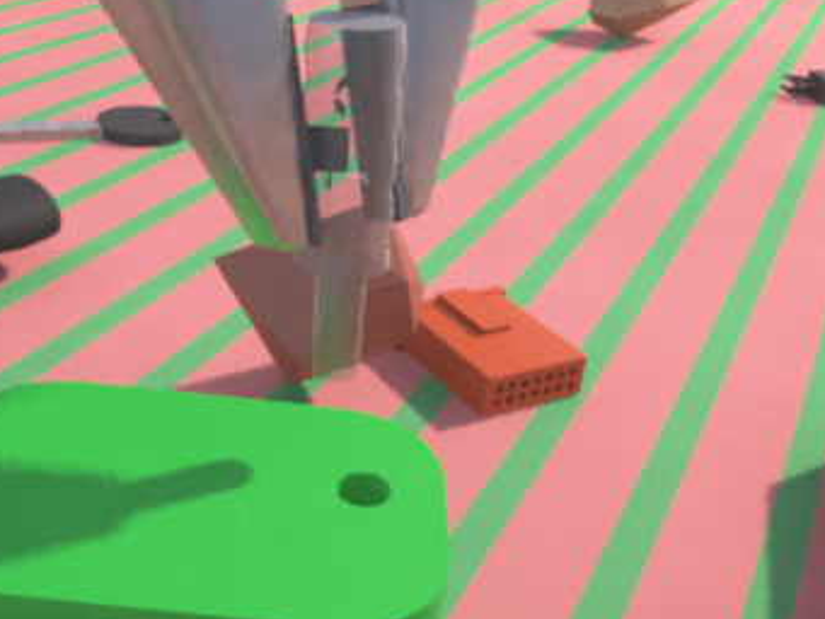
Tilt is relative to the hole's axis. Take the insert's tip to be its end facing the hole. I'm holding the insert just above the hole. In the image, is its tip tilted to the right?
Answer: Yes
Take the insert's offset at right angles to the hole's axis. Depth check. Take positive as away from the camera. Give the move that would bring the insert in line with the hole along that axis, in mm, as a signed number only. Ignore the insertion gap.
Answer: -6.1
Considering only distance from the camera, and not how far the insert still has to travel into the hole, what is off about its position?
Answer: It is too far from the camera
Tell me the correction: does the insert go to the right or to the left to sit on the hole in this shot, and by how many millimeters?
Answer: To the right, 4.0 millimeters
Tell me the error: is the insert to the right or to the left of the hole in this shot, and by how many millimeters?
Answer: To the left, 4.0 millimeters
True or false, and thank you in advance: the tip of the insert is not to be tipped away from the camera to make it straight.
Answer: False
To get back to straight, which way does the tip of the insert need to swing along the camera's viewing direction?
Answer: Away from the camera
